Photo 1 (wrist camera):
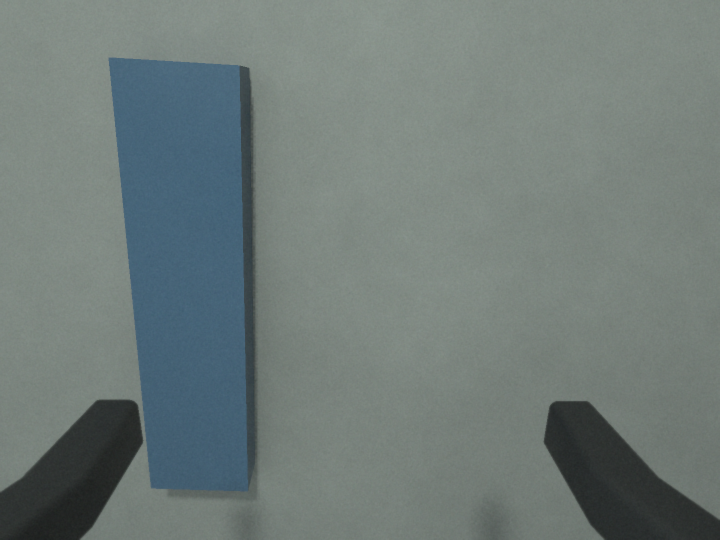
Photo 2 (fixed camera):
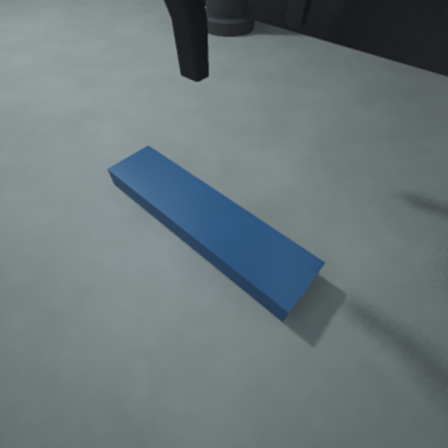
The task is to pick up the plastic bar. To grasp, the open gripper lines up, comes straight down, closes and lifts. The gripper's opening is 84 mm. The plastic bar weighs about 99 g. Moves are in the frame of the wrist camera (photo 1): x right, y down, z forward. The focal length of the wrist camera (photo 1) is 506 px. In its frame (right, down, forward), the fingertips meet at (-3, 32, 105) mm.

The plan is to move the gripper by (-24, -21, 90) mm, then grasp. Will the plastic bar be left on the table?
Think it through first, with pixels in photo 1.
Open fingertips: (180, 297) and (398, 299)
Their height above the table: 5 mm
Way in: a finger hits the plastic bar at (163, 295).
Answer: Yes.

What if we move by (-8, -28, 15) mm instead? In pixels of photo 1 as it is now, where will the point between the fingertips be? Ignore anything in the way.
(314, 285)

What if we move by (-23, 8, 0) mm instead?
(235, 463)

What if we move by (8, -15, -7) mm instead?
(385, 356)

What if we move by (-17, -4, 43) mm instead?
(290, 365)

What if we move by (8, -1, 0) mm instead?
(385, 419)

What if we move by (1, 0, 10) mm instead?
(350, 410)
